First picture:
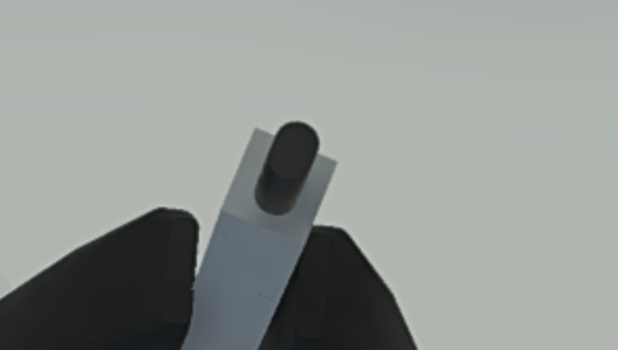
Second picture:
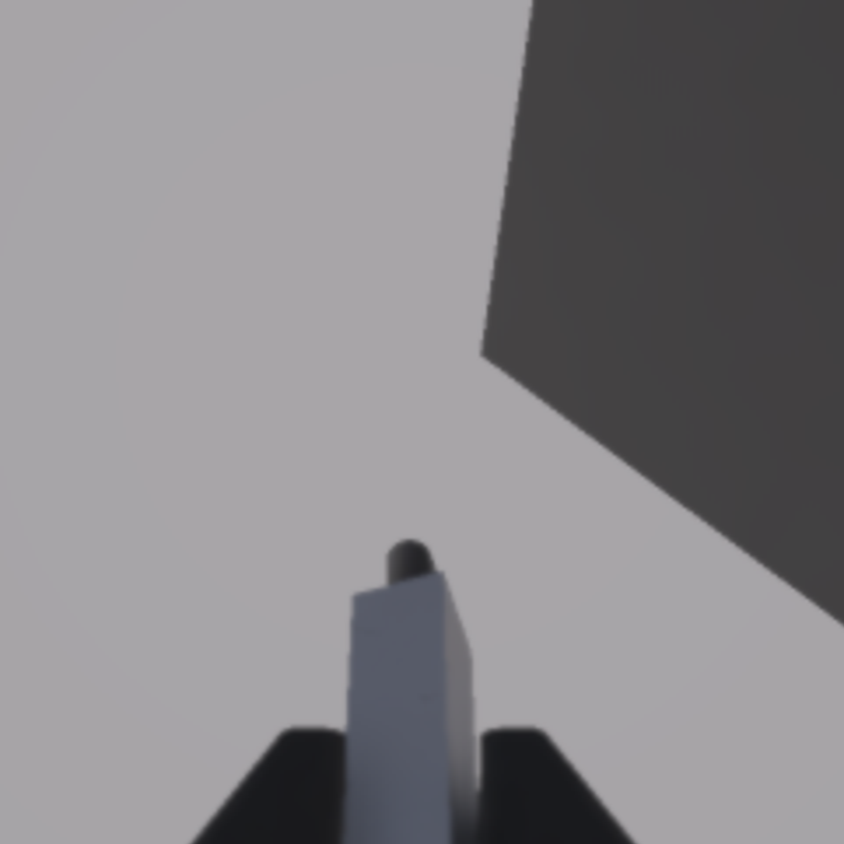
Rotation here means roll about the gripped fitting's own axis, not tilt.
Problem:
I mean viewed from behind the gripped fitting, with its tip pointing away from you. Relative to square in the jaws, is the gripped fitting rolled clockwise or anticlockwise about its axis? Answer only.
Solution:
anticlockwise
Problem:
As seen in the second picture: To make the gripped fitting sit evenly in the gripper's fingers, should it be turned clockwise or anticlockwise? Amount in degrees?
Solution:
clockwise, 17 deg
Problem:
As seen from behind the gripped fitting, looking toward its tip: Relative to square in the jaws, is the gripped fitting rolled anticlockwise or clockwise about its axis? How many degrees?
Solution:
anticlockwise, 17 deg
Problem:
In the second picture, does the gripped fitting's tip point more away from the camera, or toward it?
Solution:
away
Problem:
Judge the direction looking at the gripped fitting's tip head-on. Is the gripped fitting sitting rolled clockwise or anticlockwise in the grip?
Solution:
clockwise
